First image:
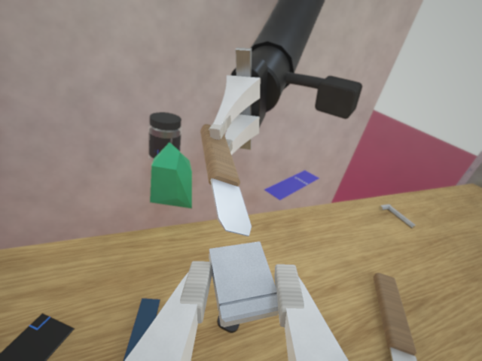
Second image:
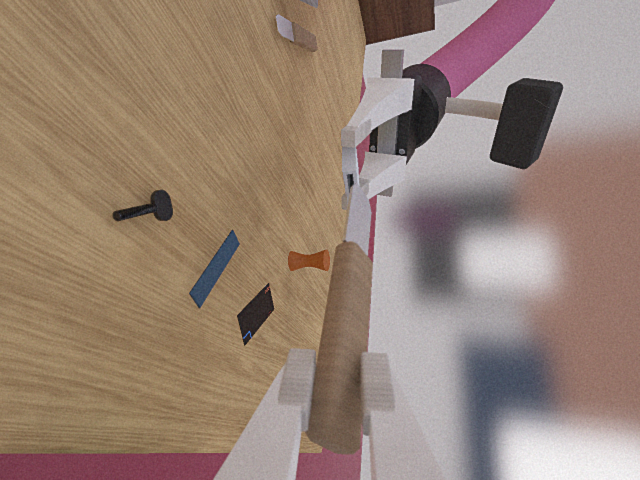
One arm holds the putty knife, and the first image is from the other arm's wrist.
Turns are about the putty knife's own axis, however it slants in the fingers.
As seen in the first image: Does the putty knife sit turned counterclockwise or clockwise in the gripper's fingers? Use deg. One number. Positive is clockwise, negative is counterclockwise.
32
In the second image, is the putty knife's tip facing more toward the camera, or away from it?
Away
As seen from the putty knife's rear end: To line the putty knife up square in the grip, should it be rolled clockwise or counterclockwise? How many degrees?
32° clockwise
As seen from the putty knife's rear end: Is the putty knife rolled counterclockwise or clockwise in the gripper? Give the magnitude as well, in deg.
32° counterclockwise
